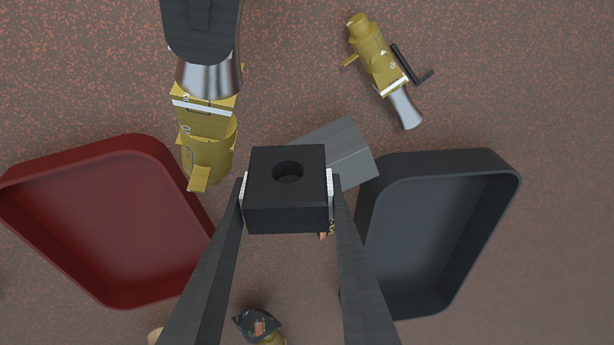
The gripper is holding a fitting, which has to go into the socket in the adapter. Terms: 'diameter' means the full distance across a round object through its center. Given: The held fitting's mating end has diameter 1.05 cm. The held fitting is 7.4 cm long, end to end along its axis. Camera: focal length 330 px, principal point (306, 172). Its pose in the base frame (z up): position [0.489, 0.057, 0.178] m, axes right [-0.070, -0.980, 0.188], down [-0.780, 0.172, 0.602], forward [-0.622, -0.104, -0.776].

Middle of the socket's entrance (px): (287, 171)
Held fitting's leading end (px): (207, 175)
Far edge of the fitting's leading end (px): (206, 164)
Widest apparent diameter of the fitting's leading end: 29 px
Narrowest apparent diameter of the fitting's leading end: 23 px
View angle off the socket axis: 45 degrees
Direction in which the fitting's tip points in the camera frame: [-0.25, 0.57, 0.79]
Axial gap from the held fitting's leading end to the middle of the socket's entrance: 1.8 mm
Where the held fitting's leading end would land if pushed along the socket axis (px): (208, 179)
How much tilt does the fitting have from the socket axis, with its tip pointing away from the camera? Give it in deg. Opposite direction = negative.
14
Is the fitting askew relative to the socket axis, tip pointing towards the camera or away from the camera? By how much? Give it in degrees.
Away, 14 degrees
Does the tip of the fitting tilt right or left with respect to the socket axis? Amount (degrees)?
Left, 14 degrees
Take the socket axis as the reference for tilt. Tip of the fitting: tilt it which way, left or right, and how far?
14° to the right
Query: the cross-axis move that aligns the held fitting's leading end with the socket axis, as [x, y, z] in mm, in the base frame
[-0.3, -28.2, 3.0]
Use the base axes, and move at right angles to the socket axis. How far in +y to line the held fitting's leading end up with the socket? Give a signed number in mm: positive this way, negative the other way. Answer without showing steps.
-28.2
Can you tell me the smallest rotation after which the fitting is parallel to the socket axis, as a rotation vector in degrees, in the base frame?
[-2, 12, 15]
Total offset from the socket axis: 28.3 mm
